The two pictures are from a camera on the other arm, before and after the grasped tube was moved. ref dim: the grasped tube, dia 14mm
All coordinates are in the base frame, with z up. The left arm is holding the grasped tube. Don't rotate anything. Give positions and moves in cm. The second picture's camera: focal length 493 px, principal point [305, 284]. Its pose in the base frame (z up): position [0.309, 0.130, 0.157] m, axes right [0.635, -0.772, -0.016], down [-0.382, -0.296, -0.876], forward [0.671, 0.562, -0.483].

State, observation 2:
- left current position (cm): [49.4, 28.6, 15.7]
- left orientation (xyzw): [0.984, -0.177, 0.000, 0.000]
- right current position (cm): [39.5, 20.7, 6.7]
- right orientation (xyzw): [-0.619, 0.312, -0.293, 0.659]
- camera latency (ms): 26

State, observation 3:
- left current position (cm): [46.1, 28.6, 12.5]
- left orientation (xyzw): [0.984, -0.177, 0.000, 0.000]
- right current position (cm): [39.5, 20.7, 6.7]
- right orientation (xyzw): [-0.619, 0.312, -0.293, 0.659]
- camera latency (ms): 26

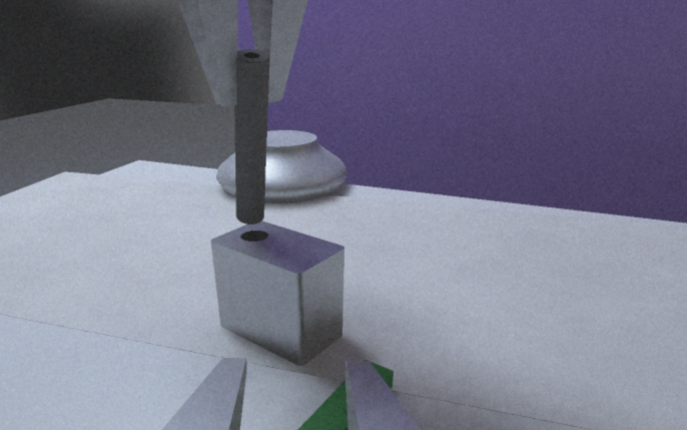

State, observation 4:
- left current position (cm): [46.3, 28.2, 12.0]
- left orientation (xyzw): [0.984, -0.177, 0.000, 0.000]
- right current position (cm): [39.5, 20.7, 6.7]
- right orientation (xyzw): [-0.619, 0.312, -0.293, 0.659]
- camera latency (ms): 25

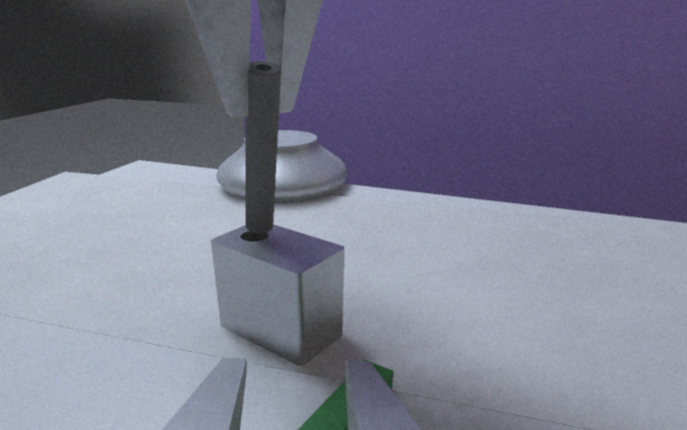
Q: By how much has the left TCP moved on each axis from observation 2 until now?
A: [-3.1, -0.4, -3.7]
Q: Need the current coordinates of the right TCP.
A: [39.5, 20.7, 6.7]
